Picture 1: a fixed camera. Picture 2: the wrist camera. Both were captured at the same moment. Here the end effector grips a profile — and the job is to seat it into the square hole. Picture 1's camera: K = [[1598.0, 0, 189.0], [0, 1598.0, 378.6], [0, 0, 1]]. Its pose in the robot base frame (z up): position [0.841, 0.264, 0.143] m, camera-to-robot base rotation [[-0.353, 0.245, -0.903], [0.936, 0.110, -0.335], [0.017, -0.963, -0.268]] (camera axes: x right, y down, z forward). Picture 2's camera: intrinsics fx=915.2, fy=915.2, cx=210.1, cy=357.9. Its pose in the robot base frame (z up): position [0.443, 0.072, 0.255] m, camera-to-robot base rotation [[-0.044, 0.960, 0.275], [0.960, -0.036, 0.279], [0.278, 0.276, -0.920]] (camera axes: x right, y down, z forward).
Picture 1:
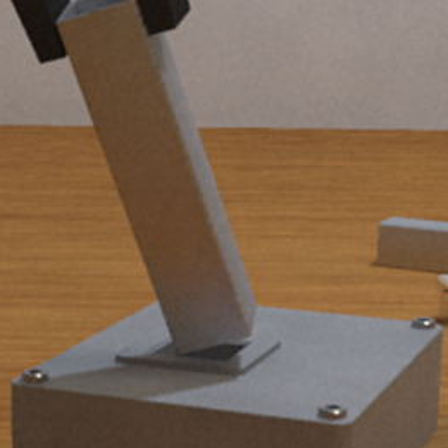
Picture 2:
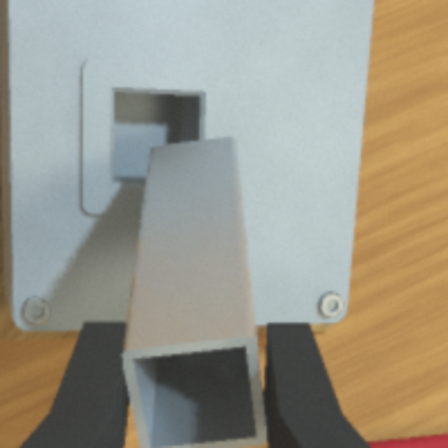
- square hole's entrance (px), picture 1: (199, 346)
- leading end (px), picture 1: (217, 328)
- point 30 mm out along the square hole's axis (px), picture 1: (202, 235)
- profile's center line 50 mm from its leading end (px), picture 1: (155, 152)
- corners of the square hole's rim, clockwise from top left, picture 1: (149, 351), (177, 334), (249, 341), (223, 359)
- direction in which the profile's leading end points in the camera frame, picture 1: [0.31, 0.85, 0.42]
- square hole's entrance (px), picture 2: (158, 139)
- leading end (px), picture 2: (197, 182)
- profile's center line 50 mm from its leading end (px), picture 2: (197, 280)
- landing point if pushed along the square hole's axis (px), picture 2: (189, 179)
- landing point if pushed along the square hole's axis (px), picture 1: (216, 357)
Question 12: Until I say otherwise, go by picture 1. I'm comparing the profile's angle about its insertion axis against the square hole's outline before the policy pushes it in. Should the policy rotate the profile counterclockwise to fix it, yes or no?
No.
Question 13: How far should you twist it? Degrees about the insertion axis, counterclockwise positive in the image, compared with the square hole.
-12
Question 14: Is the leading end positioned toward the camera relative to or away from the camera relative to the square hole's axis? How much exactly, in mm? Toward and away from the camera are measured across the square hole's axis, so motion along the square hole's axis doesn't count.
toward, 11.3 mm
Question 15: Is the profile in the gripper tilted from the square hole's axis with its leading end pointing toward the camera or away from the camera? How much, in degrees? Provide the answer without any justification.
away, 11°
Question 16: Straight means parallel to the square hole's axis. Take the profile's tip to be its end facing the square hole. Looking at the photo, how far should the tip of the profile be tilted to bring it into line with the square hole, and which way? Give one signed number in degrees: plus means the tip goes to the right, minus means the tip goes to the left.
-19°
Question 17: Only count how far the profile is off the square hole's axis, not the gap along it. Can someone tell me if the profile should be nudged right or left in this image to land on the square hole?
It should be nudged left.
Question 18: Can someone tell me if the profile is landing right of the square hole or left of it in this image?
It's landing right of it.
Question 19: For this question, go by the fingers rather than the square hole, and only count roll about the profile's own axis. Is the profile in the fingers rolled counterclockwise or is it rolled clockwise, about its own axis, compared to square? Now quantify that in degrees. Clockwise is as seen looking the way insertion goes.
counterclockwise, 8°
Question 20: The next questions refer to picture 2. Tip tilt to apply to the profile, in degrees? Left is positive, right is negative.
+15°
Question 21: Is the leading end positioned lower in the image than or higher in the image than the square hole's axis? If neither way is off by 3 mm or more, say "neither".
lower
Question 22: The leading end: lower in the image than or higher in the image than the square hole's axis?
lower
